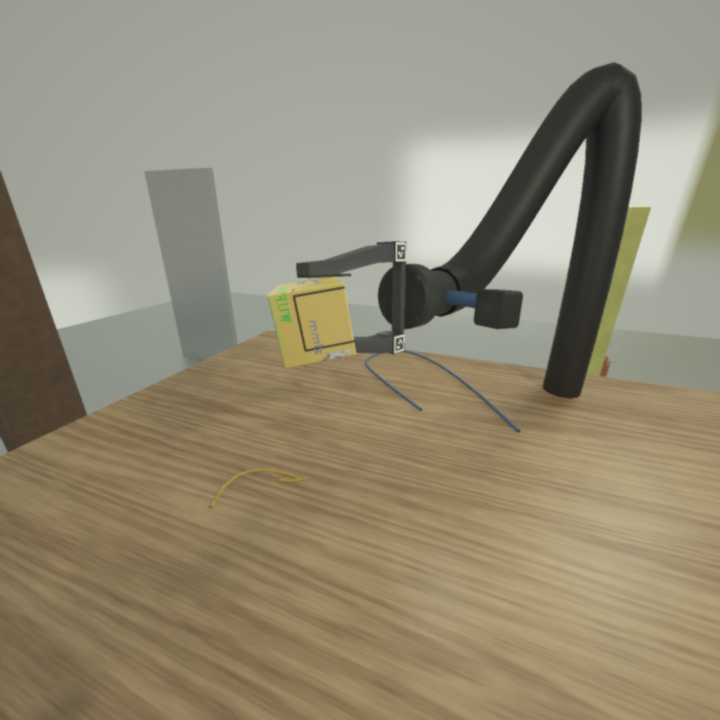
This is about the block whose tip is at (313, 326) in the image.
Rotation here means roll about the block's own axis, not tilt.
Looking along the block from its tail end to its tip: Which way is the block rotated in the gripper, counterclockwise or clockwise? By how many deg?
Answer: clockwise, 9 degrees
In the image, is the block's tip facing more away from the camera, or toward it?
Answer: toward
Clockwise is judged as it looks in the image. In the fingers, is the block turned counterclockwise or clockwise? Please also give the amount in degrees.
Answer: counterclockwise, 9 degrees
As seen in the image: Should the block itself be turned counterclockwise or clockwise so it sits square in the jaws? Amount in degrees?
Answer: clockwise, 9 degrees
